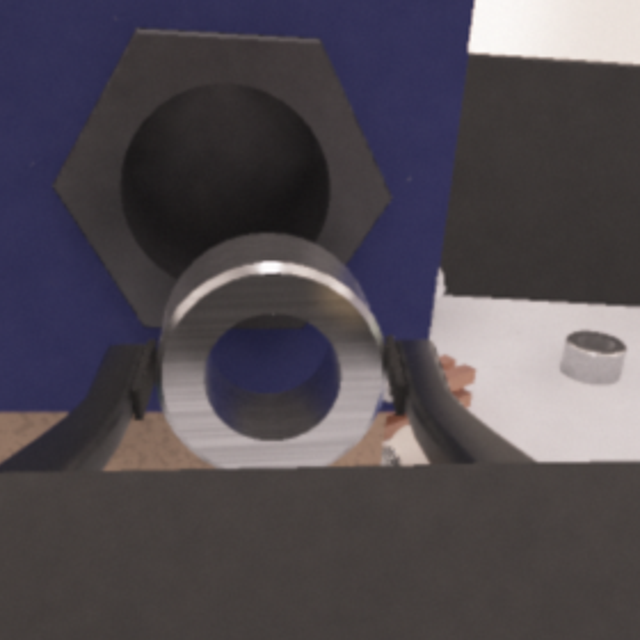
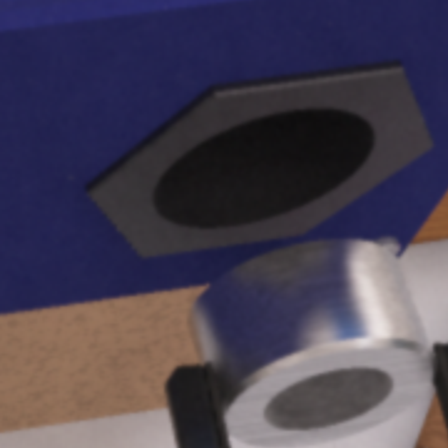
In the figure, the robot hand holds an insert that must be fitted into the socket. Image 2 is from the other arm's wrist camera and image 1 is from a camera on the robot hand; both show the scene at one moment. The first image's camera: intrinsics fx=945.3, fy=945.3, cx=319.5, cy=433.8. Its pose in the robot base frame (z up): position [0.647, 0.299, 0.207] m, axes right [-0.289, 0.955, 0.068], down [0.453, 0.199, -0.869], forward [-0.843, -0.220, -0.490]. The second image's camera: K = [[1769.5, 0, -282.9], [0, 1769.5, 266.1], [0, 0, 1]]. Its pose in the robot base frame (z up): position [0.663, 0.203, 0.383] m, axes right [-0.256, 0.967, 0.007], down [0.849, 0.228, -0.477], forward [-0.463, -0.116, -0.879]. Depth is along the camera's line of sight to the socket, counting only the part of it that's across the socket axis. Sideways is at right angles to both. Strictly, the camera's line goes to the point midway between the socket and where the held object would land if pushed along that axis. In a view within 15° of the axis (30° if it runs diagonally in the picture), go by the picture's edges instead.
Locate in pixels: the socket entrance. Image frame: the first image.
(226, 193)
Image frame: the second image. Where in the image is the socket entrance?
(262, 171)
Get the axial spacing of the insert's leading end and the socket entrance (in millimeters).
12.2
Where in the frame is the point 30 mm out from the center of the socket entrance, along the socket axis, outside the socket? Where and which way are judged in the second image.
(330, 357)
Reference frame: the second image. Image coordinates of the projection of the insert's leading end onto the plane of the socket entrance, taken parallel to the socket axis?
(267, 228)
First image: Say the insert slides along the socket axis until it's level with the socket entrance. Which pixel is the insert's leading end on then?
(262, 306)
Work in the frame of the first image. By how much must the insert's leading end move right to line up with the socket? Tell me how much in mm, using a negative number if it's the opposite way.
-2.4
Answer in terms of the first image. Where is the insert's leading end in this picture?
(267, 337)
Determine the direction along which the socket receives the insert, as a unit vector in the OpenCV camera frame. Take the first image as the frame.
[-0.13, -0.49, 0.86]
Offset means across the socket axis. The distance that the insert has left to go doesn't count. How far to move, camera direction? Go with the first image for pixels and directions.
19.2 mm toward the camera.
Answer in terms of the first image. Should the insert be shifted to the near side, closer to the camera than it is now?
Yes
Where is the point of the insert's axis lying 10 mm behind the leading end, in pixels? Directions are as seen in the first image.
(270, 360)
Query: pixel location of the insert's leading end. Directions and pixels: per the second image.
(292, 298)
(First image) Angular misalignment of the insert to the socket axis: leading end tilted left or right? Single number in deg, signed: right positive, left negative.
1
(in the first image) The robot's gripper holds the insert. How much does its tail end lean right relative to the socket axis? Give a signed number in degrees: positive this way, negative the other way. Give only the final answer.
-1
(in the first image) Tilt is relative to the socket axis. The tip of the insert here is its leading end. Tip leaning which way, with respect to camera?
Away from the camera.
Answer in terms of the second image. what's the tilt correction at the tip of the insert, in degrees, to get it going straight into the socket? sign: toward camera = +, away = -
+5°
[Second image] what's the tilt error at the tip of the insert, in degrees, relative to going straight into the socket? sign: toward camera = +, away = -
-5°
